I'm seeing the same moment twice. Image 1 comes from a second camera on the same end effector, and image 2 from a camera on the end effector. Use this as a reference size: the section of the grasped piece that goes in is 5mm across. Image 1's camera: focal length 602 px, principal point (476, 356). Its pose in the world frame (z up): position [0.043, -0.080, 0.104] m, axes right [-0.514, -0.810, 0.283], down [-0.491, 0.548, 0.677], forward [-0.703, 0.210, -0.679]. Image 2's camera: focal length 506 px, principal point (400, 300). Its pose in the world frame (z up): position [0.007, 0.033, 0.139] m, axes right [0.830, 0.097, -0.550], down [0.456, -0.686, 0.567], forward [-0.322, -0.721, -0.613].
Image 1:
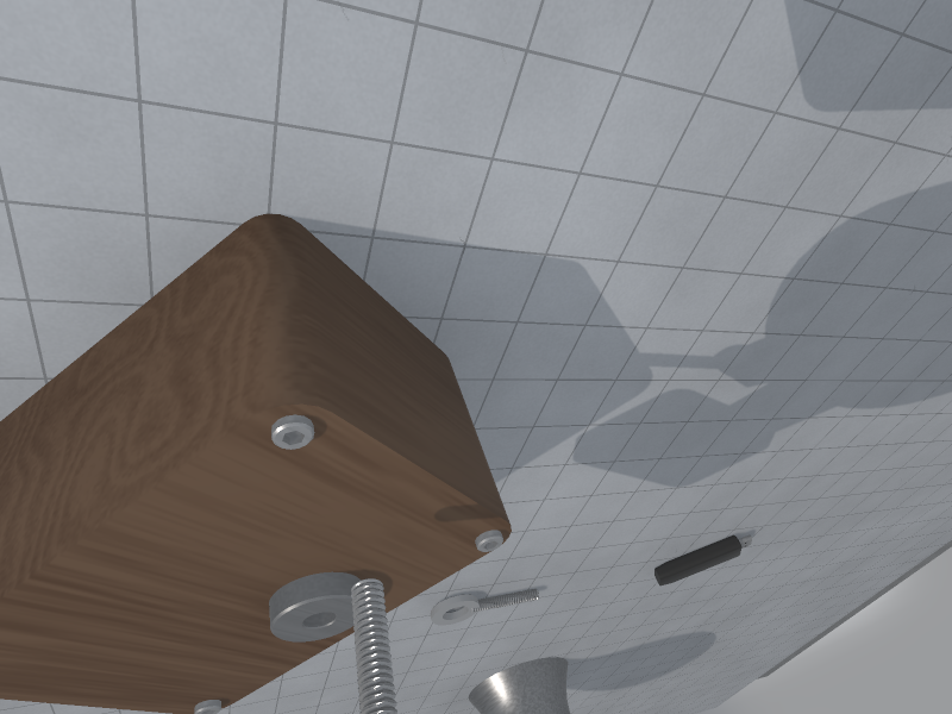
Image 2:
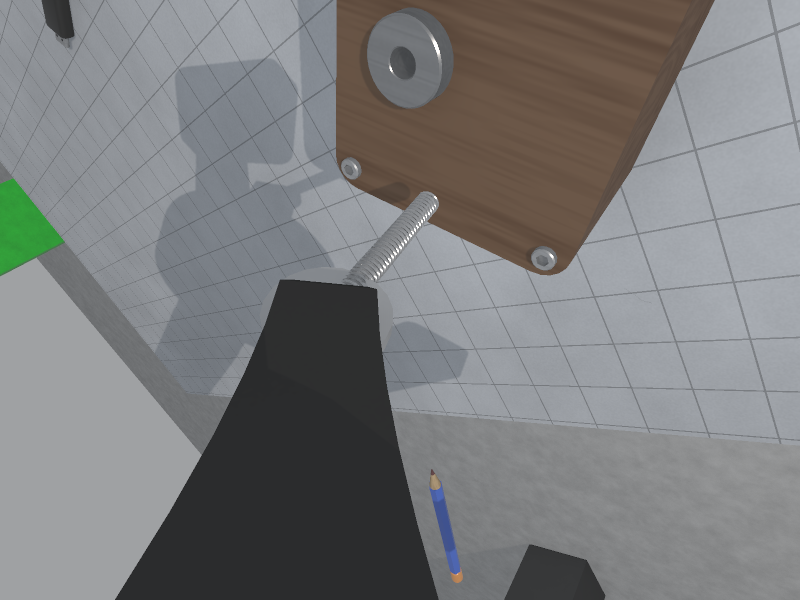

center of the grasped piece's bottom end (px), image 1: (367, 586)
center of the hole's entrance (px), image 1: (319, 620)
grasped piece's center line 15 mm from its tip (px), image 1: (376, 688)
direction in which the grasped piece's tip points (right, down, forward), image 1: [-0.22, -0.62, 0.75]
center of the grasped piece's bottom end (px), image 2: (428, 201)
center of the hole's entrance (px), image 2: (402, 63)
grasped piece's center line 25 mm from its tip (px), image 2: (368, 270)
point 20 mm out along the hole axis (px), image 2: (337, 97)
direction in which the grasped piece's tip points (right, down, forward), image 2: [0.45, -0.61, 0.65]
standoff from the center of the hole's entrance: 7.4 mm
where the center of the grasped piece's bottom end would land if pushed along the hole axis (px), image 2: (446, 186)
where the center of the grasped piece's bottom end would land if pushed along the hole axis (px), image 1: (359, 543)
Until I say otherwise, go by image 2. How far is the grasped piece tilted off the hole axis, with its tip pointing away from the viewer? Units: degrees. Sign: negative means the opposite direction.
5
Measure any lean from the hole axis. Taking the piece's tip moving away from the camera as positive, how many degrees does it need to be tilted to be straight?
-5°
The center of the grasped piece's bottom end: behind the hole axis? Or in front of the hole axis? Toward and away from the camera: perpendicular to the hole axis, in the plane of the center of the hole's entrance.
behind
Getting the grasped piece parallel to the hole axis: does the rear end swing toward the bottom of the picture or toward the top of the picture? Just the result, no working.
up
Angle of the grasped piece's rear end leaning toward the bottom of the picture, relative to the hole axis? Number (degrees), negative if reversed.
5
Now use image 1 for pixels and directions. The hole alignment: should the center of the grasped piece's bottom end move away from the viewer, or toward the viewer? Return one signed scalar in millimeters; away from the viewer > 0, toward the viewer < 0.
24.4
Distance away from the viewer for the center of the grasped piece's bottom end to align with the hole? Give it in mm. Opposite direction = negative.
24.4
